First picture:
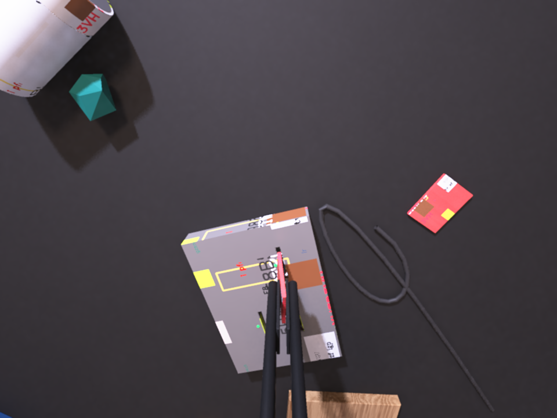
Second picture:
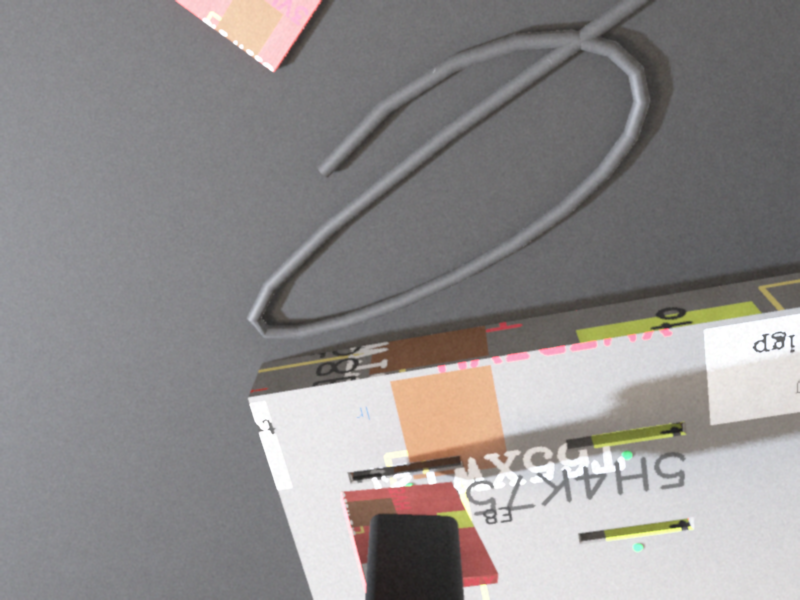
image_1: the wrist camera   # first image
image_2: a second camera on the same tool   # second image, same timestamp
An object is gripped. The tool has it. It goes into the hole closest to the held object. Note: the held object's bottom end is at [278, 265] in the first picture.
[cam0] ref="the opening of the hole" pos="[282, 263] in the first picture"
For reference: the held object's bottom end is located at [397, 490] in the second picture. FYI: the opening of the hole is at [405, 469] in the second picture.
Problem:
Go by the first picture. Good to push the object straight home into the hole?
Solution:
Not yet. Swing the object's rear end 6° left and 14° closer to the camera, pivoting on its leading end. Twist it 14° counterclockwise, as seen from its rear end. Move the object 2.1 mm right and 1.5 mm farther from the camera. Then slide it straight in.
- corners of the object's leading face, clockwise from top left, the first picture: [277, 252], [280, 252], [280, 278], [277, 278]
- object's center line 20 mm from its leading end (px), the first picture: [281, 292]
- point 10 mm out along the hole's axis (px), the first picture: [282, 273]
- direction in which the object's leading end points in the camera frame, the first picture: [-0.08, -0.59, 0.80]
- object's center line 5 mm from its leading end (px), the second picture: [401, 503]
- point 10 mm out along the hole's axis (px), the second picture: [403, 499]
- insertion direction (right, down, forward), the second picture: [0.04, -0.41, 0.91]
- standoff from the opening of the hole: 4.6 mm
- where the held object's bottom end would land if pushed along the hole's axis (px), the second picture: [397, 477]
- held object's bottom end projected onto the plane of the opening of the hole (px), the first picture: [279, 261]
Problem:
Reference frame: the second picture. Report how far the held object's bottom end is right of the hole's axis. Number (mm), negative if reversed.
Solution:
-1.5
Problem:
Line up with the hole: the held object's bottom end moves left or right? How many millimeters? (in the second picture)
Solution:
1.5 mm right
